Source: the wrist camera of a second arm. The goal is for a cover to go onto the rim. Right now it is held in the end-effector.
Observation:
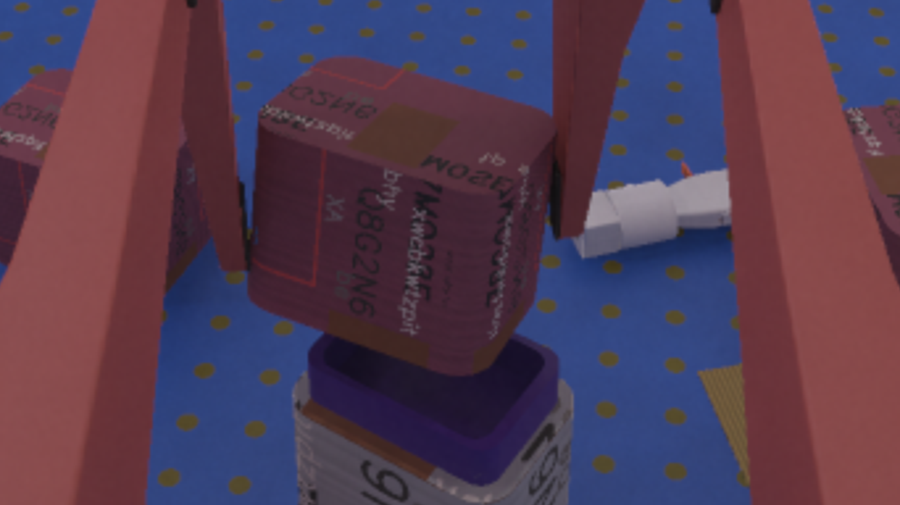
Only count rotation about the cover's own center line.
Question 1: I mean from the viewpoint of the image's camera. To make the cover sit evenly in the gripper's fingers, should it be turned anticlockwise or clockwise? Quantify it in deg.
Anticlockwise, 31°
